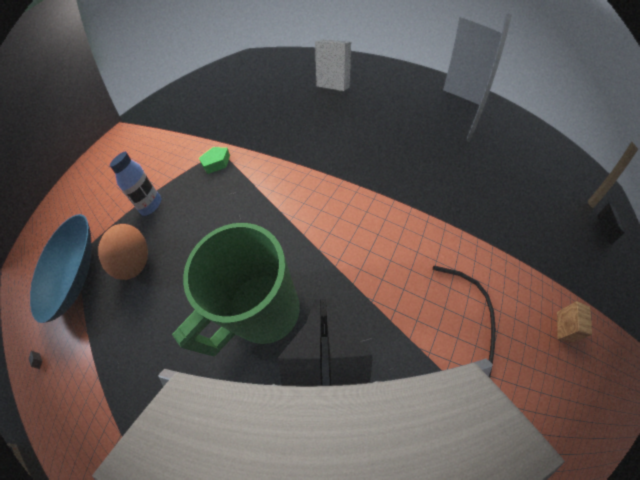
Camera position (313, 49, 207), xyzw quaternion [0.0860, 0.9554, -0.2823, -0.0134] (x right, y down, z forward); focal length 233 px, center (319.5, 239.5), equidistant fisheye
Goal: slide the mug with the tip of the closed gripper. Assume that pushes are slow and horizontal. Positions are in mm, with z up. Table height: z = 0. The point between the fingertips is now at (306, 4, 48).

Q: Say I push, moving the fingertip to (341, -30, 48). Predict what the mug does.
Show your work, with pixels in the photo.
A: The push goes from (323, 308) to (270, 273).
In the photo, it goes mostly left.
The center of mass is at (246, 300). Projected to the push's height, it's at (242, 295).
The push's line passes above the center of mass.
Pushing left, above the center of mass, turns it counterclockwise.
Answer: It slides, and turns counterclockwise by about 20° (seen from above).
